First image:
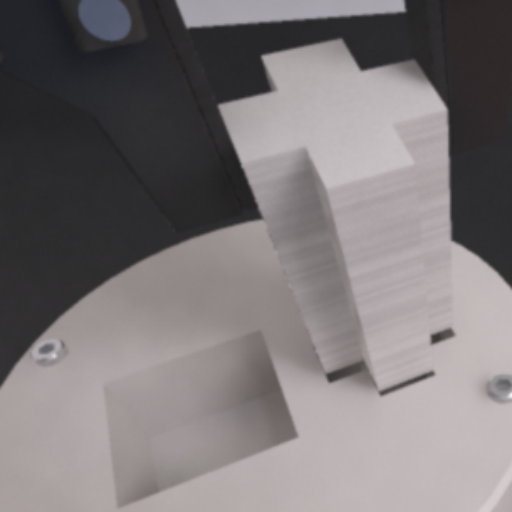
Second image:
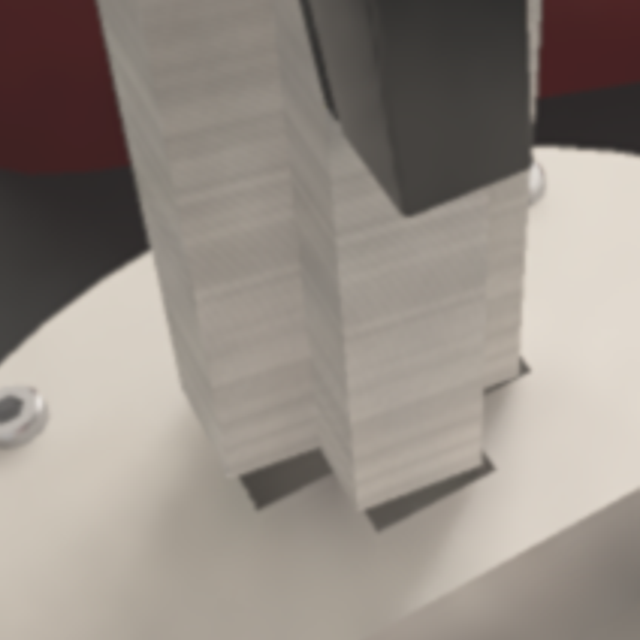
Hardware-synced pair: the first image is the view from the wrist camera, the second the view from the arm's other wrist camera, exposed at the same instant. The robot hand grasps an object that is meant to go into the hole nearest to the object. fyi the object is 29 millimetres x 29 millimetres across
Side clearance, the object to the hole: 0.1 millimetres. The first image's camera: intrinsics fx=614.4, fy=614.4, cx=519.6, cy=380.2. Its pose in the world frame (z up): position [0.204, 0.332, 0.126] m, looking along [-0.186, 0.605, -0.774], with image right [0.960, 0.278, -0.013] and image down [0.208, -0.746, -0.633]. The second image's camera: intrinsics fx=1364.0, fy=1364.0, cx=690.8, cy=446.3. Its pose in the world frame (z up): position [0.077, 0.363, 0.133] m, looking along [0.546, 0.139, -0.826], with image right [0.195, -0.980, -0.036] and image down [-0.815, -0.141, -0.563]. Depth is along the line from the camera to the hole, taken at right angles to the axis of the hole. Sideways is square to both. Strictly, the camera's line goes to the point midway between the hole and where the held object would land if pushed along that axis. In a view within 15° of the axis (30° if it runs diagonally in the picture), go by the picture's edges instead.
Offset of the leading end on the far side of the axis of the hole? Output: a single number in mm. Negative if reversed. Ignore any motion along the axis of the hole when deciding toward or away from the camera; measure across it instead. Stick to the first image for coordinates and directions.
1

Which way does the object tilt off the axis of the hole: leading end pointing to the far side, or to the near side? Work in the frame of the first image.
far side

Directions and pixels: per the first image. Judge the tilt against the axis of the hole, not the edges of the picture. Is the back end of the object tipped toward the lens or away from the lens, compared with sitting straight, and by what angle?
Toward the lens, 12°

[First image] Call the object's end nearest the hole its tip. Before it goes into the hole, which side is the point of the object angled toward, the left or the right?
It's angled toward the left.

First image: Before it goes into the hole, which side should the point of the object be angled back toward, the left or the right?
It should be angled back toward the right.
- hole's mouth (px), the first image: [385, 340]
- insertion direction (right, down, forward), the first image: [0.01, 0.63, 0.77]
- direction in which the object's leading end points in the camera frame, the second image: [-0.14, 0.64, 0.75]

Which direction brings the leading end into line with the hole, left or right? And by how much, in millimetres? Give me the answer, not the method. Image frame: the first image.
0 mm
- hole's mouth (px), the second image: [371, 396]
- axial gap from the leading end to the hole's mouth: 3 mm

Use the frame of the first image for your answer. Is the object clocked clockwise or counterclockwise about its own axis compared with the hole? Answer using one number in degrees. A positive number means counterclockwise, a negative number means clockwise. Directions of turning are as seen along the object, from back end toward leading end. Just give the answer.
0
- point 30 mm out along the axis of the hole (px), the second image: [285, 173]
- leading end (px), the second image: [354, 381]
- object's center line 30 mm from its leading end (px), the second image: [335, 124]
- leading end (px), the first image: [381, 327]
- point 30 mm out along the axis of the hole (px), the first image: [355, 229]
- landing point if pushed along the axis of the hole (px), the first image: [383, 337]
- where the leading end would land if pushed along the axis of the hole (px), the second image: [361, 400]

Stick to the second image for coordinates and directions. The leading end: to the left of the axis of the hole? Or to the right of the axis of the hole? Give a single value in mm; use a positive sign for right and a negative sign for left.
-1

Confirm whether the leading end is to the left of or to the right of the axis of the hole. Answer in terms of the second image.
left

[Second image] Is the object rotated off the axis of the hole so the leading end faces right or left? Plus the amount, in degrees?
left, 12°
